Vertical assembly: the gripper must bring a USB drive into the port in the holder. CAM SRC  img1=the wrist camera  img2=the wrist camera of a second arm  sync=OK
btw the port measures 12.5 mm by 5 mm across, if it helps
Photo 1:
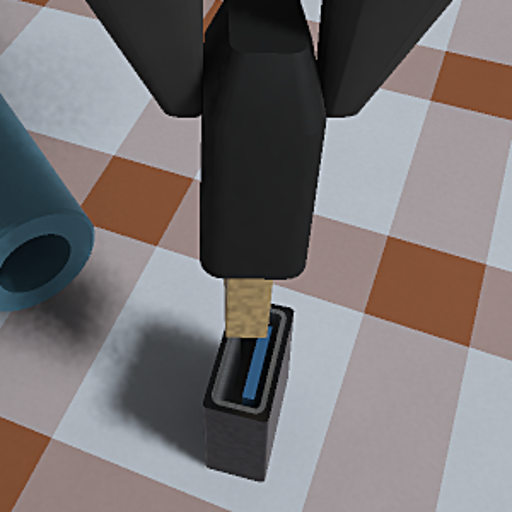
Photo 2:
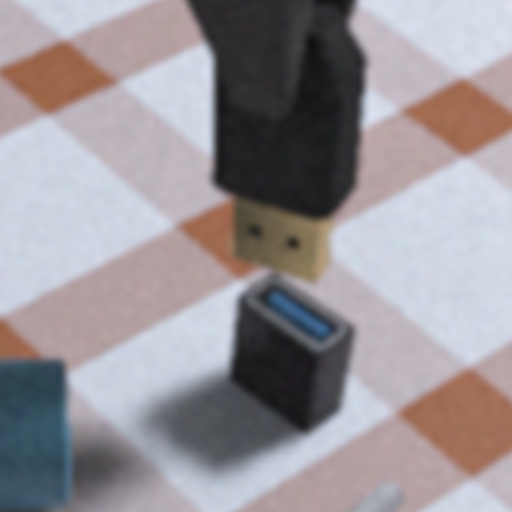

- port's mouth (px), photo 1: [250, 355]
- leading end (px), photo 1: [244, 294]
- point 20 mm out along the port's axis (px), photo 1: [253, 251]
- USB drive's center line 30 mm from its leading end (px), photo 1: [260, 80]
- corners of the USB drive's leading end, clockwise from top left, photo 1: [223, 253], [261, 253], [267, 339], [225, 338]
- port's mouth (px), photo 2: [296, 313]
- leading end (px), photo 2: [280, 262]
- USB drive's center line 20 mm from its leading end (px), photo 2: [286, 132]
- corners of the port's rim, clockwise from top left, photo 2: [248, 297], [273, 279], [344, 328], [319, 347]
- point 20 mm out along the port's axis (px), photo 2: [313, 197]
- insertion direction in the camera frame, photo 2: [-0.03, 0.68, 0.73]
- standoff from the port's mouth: 8 mm
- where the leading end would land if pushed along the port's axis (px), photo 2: [274, 308]
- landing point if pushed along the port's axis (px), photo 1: [243, 333]
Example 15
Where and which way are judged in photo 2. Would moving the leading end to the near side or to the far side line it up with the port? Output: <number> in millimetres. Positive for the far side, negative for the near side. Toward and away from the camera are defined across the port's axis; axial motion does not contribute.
0
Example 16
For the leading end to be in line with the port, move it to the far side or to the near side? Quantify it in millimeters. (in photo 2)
0 mm
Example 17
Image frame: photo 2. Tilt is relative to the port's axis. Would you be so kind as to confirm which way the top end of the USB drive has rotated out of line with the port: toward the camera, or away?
Away
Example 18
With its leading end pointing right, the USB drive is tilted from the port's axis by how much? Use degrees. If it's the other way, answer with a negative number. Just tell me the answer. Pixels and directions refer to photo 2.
+4
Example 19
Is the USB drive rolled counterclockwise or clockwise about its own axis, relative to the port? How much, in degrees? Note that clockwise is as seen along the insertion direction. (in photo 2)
counterclockwise, 16°
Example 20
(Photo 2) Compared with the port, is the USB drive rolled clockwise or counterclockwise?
counterclockwise
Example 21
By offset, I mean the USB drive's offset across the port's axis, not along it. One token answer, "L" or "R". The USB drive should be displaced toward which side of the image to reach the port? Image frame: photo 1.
R
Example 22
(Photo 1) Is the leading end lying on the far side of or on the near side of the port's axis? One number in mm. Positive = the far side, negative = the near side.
+3
